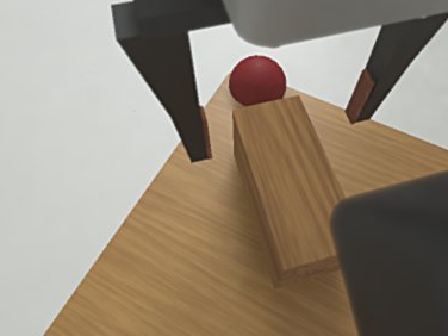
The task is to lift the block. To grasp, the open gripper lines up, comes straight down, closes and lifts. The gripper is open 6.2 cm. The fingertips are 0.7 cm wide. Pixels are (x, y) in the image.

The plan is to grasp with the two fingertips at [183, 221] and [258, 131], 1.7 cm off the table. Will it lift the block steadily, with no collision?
No
